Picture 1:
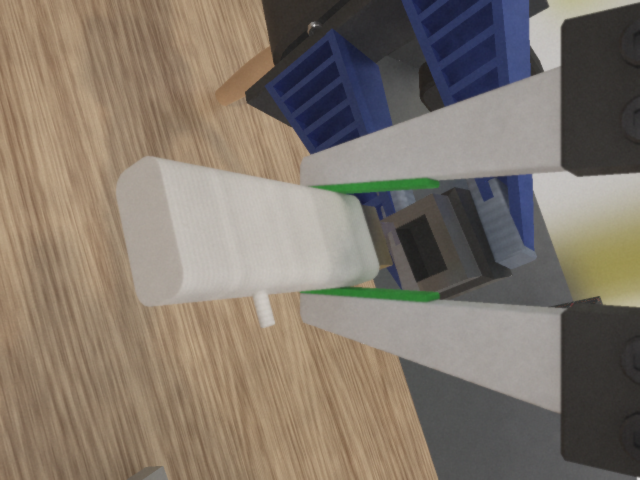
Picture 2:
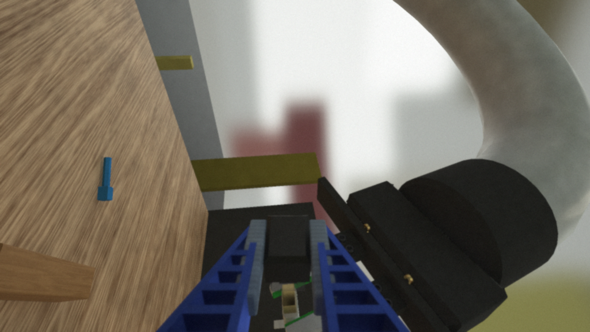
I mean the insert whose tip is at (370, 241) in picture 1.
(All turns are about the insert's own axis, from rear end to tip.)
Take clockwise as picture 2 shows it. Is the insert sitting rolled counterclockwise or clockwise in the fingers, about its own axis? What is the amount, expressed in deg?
clockwise, 20°

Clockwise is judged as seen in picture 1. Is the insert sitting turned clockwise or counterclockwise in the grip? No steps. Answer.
counterclockwise

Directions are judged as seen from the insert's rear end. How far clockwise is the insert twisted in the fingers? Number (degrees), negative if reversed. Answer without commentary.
-20

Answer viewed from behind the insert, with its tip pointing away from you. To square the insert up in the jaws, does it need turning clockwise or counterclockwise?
clockwise

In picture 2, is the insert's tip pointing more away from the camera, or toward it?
toward
